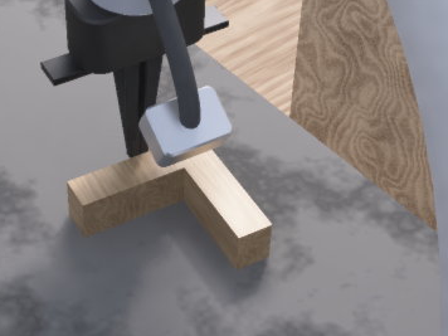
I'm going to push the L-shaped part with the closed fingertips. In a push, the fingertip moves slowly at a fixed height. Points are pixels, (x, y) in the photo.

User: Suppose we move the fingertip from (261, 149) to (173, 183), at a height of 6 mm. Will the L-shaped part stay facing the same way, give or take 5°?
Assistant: No
